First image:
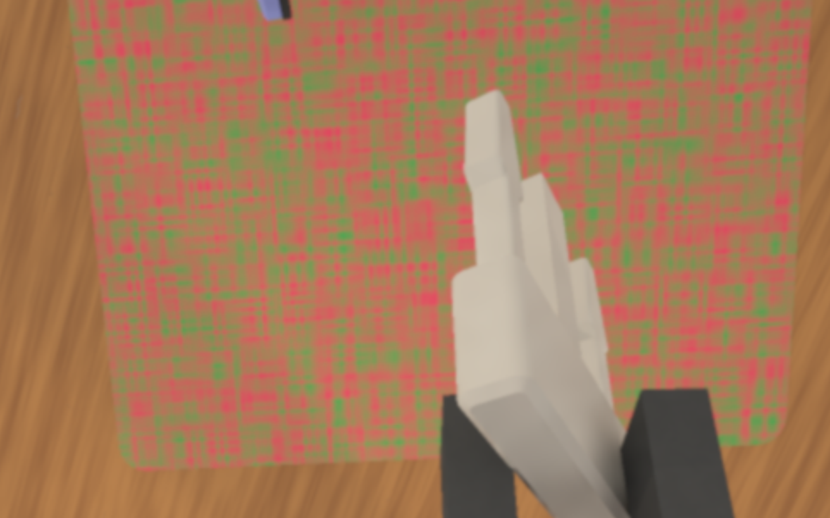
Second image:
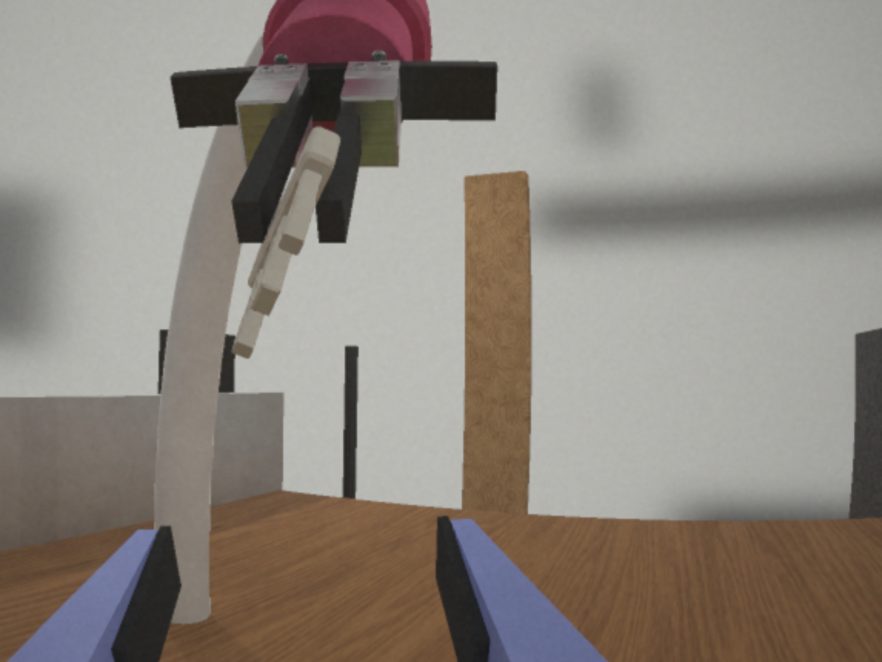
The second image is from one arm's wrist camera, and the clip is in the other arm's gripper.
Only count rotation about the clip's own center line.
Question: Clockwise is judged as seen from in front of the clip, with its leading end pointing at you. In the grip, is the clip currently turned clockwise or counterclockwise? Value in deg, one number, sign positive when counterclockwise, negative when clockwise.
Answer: -27

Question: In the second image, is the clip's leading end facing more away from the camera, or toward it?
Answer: toward

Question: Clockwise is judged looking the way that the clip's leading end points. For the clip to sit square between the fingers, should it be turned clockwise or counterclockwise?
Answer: clockwise

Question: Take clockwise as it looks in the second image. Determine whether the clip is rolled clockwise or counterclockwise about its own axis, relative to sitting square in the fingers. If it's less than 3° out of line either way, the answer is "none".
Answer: clockwise

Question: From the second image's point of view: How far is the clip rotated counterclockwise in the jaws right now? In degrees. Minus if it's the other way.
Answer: -27
